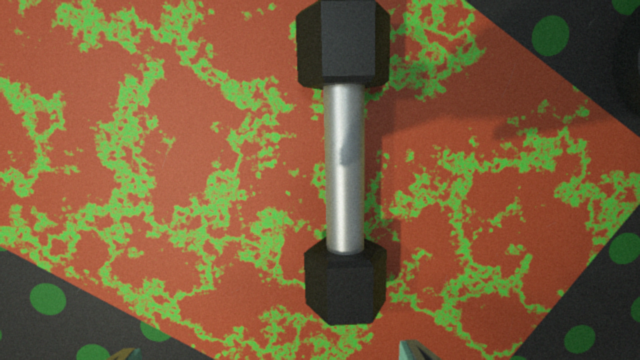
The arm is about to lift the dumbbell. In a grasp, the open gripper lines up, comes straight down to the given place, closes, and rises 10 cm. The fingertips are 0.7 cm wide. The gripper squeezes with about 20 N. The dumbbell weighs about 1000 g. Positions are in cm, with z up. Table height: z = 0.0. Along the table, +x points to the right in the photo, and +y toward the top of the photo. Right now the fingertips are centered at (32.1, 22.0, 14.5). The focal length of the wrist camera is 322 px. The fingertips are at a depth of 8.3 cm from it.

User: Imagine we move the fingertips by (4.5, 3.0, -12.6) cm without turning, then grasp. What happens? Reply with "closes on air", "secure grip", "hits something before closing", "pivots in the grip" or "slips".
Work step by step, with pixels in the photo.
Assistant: Open fingertips: (312, 169) and (416, 167)
Their height above the table: 1.8 cm
Way in: clear.
The fingers overlap it by 1.7 cm from their tips.
Width at the pads: 2.3 cm
Once gripped, the pads press on it head-on.
Weight: about 1000 g
Center of mass: (344, 170), 0.0 cm horizontally from the middle of where it's gripped
The pads can hold that.
Answer: secure grip

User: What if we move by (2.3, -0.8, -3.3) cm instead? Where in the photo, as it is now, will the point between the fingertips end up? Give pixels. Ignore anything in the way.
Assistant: (346, 307)

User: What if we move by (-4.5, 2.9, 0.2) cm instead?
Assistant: (75, 254)

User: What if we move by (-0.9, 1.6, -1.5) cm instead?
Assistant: (246, 271)

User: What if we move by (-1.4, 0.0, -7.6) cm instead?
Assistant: (261, 244)

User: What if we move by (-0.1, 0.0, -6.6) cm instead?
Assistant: (285, 252)
